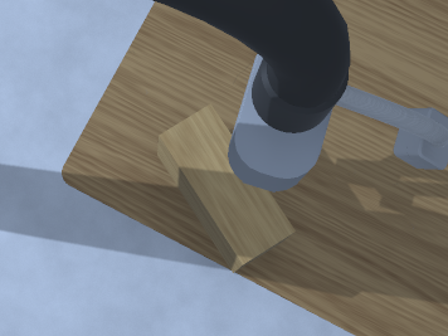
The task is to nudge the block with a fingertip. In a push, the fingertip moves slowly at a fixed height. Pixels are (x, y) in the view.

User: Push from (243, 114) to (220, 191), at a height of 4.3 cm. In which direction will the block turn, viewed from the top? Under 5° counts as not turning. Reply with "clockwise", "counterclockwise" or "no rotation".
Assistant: counterclockwise
